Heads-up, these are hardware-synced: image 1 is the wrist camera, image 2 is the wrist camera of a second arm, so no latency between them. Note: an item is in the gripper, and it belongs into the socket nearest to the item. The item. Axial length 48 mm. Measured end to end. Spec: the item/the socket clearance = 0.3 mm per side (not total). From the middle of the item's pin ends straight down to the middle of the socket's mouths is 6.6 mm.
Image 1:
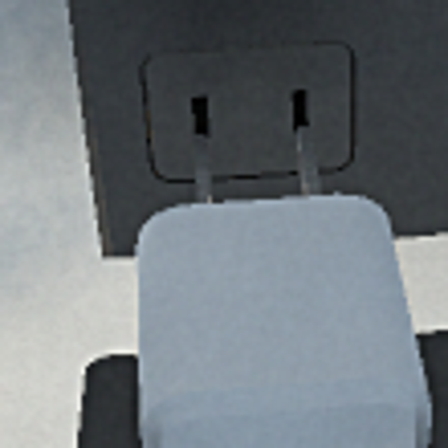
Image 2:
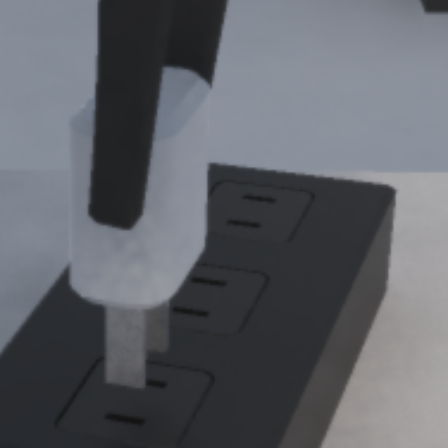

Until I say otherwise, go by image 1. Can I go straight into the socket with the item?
Yes. It's lined up and straight, so guide it straight in.
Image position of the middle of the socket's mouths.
[250, 114]
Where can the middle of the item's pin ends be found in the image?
[252, 148]
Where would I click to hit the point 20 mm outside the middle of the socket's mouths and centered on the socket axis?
[262, 220]
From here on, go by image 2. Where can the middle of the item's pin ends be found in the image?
[137, 367]
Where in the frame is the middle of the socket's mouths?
[136, 400]
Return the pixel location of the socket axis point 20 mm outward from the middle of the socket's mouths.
[137, 294]
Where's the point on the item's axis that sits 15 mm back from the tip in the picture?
[138, 286]
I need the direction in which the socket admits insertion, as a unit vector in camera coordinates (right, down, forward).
[0.03, 0.85, 0.52]
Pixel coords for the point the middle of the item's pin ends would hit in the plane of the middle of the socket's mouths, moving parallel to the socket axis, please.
[136, 401]
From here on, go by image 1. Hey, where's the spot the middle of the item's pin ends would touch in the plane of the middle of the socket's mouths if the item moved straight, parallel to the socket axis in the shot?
[249, 115]
